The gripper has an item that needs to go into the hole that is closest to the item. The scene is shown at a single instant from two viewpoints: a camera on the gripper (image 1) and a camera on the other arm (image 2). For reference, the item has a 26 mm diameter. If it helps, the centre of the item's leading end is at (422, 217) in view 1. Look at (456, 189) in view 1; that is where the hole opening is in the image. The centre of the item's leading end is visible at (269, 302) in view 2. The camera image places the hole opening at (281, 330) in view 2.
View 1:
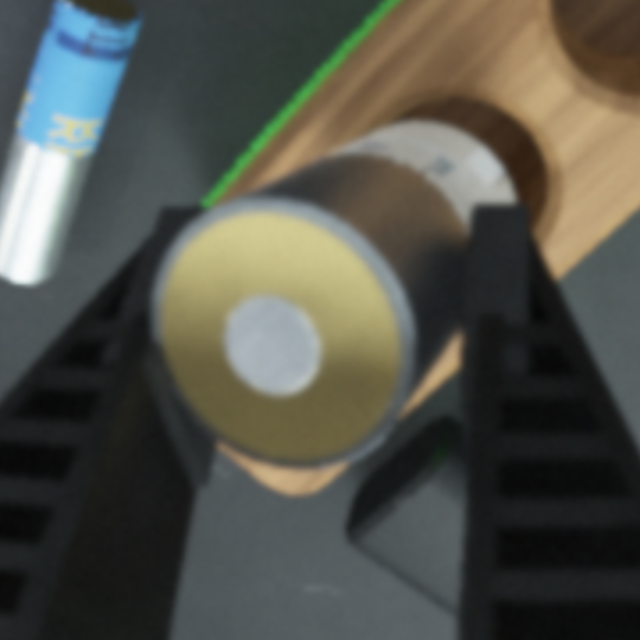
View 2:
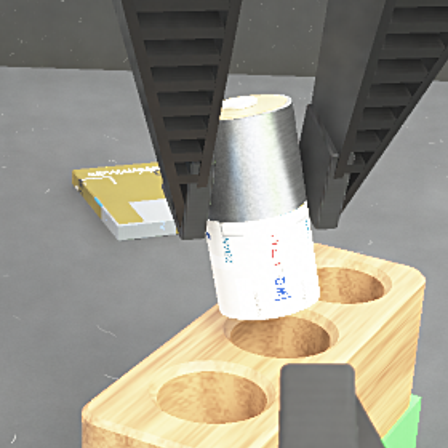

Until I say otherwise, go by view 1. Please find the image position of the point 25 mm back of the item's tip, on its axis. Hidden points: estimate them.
(363, 267)

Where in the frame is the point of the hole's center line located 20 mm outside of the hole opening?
(443, 248)

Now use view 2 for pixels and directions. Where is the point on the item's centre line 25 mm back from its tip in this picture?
(254, 207)

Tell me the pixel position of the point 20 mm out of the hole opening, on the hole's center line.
(285, 260)

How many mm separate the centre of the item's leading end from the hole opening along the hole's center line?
8.9 mm

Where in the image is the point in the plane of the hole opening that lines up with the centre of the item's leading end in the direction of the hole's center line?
(267, 333)

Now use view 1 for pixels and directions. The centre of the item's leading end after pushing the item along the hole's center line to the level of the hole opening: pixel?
(429, 193)

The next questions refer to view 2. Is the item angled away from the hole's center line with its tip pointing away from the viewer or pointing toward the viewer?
toward

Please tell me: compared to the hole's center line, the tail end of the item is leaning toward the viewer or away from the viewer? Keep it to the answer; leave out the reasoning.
away

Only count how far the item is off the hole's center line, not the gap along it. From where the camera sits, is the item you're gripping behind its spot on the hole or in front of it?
In front

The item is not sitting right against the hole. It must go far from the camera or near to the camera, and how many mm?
Far from the camera, by 1.8 mm.

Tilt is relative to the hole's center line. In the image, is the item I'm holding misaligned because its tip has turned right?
Yes

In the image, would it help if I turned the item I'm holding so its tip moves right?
No

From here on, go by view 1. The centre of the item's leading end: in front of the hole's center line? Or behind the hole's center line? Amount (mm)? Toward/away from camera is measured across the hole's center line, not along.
1.5 mm behind
